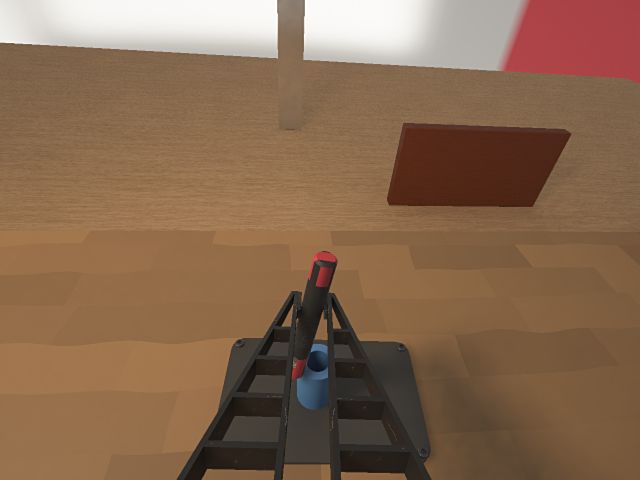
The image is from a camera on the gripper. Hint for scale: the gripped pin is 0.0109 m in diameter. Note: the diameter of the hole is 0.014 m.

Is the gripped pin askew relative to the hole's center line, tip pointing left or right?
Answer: left
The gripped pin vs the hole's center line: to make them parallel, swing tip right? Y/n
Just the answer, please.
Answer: yes
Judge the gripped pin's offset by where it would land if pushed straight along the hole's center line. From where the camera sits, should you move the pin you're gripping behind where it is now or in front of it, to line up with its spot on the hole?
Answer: Behind
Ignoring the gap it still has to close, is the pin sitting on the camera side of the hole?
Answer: Yes
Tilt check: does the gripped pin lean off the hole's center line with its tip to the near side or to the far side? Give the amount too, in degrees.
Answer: near side, 3.3 deg
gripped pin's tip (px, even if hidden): (294, 371)
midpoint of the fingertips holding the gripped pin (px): (312, 296)
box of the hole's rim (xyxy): [306, 350, 329, 371]
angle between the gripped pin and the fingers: 80.8 deg
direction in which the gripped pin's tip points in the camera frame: [-0.21, 0.79, 0.57]
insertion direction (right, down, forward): [-0.07, 0.77, 0.63]
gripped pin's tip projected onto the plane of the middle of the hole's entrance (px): (294, 372)
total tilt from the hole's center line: 8.5 deg
